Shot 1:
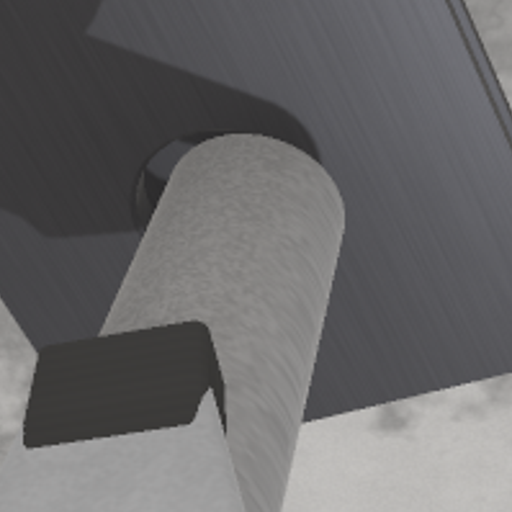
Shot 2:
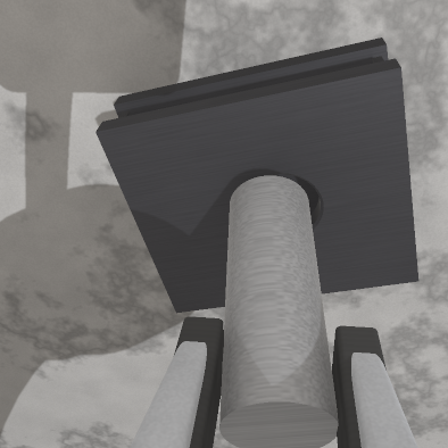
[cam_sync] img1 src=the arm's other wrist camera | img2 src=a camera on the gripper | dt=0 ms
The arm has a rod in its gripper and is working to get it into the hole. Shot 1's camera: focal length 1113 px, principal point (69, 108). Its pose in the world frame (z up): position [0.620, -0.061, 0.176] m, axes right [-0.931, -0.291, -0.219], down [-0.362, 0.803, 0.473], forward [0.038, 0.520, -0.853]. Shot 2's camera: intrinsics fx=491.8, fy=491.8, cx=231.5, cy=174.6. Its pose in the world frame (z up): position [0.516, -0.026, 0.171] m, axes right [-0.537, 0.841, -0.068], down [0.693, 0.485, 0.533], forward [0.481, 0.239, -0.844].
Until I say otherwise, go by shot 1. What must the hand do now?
Swing the rod's tail end 6.3 deg right and 4.5 deg toward the camera, pivoting on its leading end. Move the rod 5 mm left and 6 mm away from the camera. Then slide it straight in.
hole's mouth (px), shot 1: (222, 211)
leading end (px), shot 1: (254, 208)
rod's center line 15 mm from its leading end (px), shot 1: (232, 273)
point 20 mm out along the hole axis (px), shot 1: (208, 289)
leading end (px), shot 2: (269, 205)
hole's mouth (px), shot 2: (281, 208)
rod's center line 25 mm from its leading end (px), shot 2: (271, 264)
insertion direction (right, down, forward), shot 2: [0.07, -0.53, 0.84]
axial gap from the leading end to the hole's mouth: 7 mm
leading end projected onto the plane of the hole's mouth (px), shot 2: (269, 193)
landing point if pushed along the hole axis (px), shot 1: (257, 182)
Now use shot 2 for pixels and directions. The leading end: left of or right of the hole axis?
left
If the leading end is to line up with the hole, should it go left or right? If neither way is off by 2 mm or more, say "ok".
right
